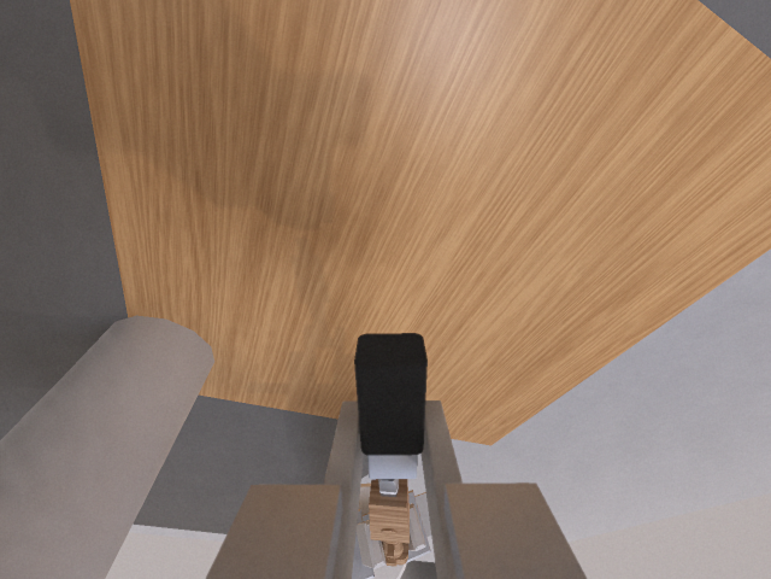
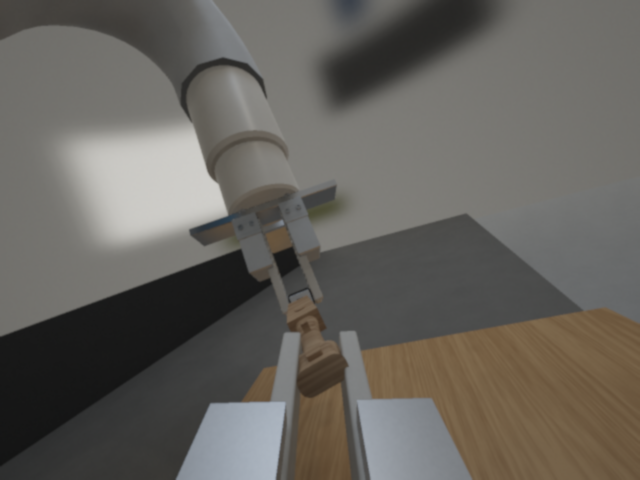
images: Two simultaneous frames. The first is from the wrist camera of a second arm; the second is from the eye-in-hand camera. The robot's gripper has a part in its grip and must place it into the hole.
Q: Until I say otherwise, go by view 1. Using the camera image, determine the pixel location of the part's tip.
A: [387, 476]
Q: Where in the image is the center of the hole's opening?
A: [392, 462]
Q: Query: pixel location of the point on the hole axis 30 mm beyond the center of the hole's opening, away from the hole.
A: [393, 523]
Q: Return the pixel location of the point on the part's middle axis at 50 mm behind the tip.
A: [391, 528]
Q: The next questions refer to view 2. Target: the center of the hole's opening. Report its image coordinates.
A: [301, 300]
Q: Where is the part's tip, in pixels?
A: [299, 301]
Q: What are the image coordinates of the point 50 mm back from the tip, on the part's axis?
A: [308, 330]
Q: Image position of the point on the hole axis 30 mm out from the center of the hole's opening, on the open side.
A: [301, 302]
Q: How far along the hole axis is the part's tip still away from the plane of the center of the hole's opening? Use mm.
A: 6.0 mm
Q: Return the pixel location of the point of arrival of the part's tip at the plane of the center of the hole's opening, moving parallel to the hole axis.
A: [299, 301]
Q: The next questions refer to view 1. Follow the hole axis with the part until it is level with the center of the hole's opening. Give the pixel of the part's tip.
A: [387, 462]
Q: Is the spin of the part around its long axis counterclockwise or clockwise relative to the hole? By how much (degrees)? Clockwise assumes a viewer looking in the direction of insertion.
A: counterclockwise, 5°
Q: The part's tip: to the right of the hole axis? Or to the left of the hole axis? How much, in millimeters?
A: left, 1.5 mm
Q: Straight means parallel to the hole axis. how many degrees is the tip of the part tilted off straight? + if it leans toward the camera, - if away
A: +13°
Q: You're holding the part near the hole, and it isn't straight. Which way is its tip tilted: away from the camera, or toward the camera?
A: toward
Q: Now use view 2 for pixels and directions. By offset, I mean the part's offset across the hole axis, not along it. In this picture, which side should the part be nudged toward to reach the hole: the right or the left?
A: It should be nudged toward the right.
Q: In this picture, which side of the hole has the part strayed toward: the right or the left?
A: It has strayed toward the left.
